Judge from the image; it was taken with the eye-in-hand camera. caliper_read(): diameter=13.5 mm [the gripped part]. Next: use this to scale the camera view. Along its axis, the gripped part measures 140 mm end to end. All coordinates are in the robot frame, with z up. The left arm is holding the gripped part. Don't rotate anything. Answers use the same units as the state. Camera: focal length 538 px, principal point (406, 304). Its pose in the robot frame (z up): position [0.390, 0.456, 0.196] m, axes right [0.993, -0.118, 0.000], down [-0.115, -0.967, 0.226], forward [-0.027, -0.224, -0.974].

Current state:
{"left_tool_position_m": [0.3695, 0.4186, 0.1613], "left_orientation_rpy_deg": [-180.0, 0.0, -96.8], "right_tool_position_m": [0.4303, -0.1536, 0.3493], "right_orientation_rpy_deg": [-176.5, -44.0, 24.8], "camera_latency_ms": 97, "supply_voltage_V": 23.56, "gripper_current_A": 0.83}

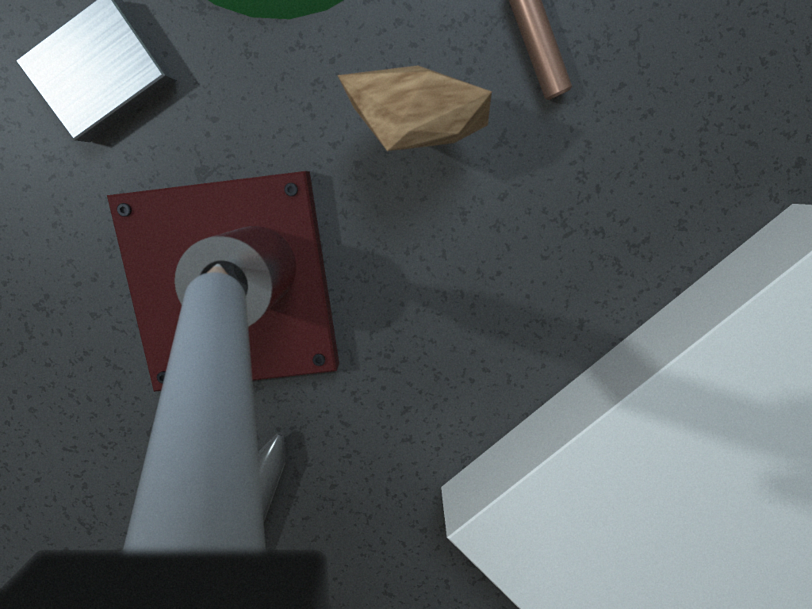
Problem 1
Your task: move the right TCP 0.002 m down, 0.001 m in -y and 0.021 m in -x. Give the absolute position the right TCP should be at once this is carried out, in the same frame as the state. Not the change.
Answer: [0.4093, -0.1546, 0.3473]

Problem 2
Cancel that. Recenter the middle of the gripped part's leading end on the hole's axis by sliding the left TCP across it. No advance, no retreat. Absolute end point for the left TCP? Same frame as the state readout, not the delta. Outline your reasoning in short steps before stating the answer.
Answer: Now at [0.3695, 0.4186, 0.1613]
Move by [-0.0002, -0.0057, 0.0000]
x: 0.3695 - 0.0002 = 0.3693
y: 0.4186 - 0.0057 = 0.4129
z: 0.1613 + 0.0000 = 0.1613
Answer: [0.3693, 0.4129, 0.1613]

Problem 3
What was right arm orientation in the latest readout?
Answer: [-176.5, -44.0, 24.8]
